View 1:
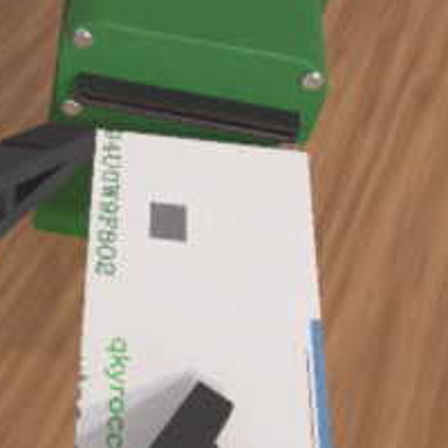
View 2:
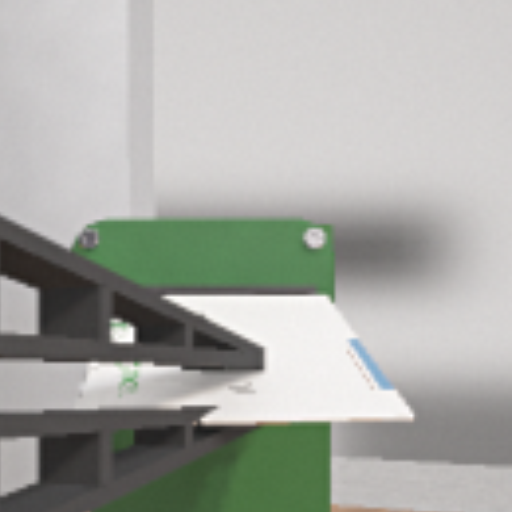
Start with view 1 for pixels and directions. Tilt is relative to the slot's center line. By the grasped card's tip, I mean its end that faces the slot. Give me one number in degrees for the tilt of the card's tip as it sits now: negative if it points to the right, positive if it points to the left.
+3°
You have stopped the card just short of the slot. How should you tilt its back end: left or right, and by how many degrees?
Left, 3°
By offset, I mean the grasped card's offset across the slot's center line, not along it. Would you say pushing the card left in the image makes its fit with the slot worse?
No
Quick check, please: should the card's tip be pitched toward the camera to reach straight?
No
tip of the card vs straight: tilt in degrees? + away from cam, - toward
-15°
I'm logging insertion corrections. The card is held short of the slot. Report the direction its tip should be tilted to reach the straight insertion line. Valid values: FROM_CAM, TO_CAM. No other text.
FROM_CAM
